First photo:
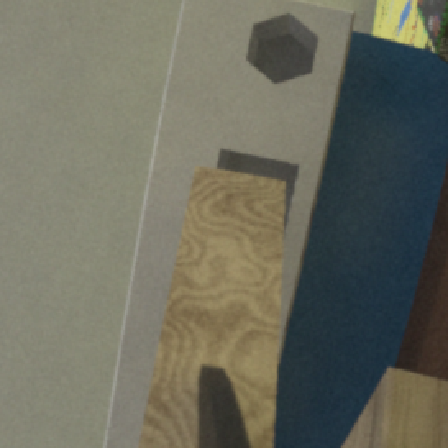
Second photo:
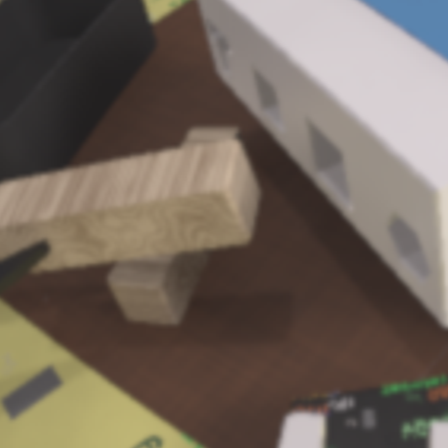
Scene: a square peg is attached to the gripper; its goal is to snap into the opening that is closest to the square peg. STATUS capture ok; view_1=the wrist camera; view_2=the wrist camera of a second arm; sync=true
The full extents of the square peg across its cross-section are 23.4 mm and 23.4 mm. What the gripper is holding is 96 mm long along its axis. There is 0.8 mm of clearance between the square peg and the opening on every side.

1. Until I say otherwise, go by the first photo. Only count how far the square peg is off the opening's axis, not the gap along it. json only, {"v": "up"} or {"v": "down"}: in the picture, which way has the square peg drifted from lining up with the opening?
{"v": "down"}
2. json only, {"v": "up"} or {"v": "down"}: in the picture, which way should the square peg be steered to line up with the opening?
{"v": "up"}
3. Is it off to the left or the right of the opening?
left
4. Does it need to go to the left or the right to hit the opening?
right
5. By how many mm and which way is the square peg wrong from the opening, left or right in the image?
3 mm left
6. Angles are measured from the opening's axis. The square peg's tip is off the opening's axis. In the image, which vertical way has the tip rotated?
Up
